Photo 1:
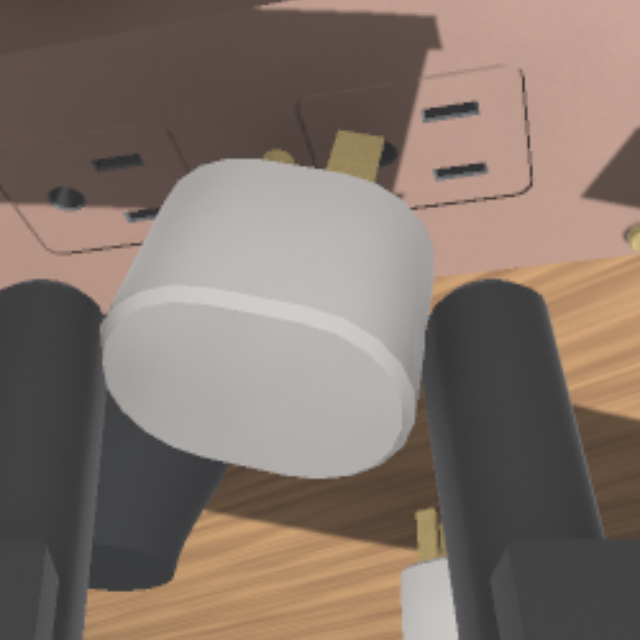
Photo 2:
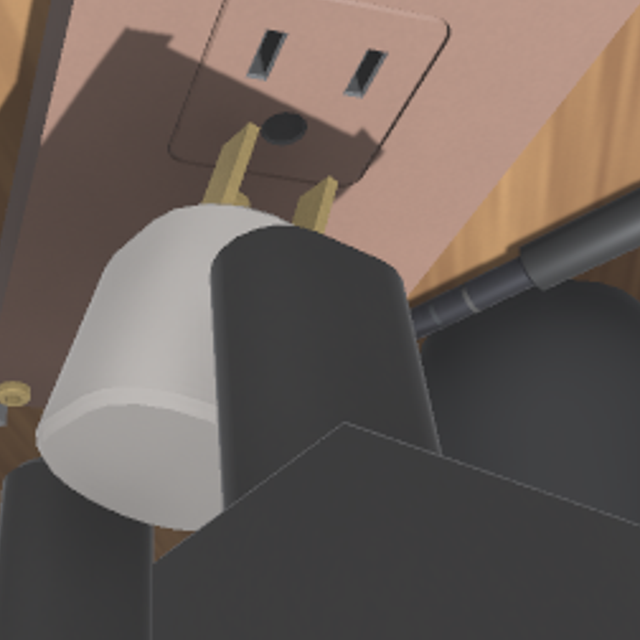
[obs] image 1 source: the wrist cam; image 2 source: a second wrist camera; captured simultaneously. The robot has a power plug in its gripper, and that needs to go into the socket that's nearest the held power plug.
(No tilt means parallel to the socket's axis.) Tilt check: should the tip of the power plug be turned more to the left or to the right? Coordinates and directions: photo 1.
left

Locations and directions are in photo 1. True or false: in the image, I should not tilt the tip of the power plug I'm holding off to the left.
False

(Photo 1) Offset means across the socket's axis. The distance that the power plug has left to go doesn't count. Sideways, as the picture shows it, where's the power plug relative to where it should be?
Too far left

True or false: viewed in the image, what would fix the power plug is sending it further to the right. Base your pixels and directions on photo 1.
True

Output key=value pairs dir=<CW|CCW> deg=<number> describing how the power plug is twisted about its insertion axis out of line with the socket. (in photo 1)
dir=CW deg=16

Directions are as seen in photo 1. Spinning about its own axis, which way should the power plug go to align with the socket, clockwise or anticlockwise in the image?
It should go anticlockwise.

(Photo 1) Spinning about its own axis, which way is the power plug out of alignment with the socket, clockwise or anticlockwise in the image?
It's out clockwise.

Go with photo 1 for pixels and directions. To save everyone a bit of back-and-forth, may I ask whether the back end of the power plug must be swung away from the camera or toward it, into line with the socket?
Away

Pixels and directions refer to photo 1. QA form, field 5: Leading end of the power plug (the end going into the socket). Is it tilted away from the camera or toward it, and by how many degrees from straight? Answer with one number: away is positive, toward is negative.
17°

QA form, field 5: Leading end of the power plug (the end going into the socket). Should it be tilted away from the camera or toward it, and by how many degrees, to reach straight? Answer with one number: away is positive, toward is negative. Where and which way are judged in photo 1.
-17°

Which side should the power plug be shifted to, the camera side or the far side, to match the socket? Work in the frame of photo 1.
The camera side, 1.3 mm.
